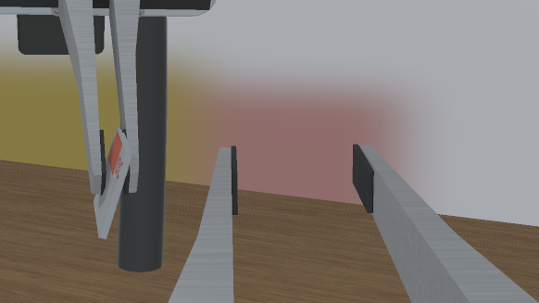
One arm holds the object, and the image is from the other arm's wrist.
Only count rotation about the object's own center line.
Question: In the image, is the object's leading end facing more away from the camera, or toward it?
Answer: toward
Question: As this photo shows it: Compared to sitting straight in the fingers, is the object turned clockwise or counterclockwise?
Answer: clockwise
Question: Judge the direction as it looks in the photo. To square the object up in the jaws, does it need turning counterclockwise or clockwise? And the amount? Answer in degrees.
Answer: counterclockwise, 17 degrees
